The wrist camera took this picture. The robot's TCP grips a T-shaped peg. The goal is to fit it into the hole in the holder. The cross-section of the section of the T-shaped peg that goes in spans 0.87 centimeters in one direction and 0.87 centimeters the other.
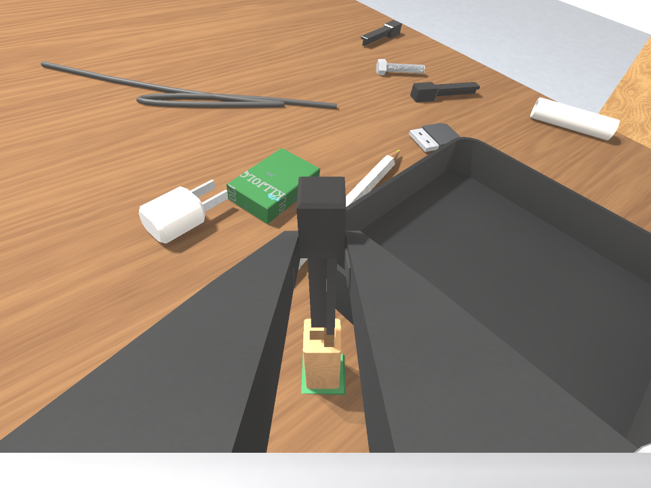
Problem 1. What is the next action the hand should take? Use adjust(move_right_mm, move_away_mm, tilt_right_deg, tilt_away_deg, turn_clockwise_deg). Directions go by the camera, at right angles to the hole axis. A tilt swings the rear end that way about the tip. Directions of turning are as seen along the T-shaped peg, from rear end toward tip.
adjust(-0.3, -0.3, 0, 0, 0)
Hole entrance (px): [322, 335]
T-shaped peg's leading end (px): [322, 325]
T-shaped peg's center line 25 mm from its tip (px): [322, 286]
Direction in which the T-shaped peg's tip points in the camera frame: [0.00, 0.66, 0.75]
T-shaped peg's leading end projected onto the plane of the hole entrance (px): [322, 334]
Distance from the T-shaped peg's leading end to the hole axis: 0.5 mm
